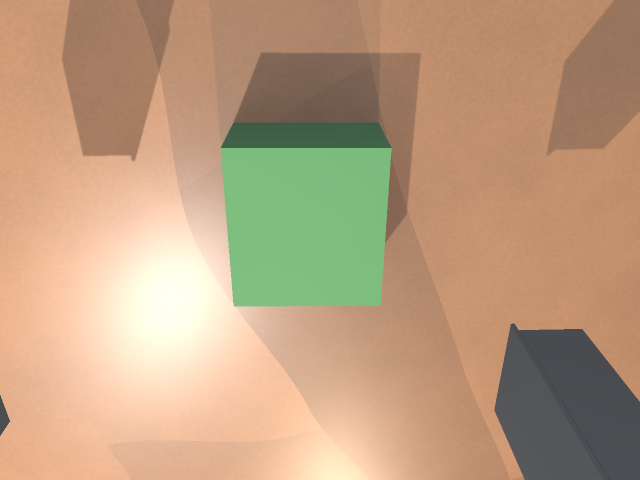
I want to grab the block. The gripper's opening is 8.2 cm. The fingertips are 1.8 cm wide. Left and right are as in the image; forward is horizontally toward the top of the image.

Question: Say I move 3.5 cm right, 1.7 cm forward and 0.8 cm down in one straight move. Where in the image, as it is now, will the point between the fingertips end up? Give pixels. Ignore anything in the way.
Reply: [462, 255]

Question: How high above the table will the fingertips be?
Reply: 3.6 cm

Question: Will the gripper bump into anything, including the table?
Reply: No.

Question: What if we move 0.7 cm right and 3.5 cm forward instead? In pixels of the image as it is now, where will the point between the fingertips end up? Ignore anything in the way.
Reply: [291, 163]

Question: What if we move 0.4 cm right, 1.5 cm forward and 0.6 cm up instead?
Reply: [271, 320]

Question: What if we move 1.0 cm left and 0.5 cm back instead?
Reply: [195, 398]

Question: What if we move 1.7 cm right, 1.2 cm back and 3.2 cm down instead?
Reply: [342, 319]
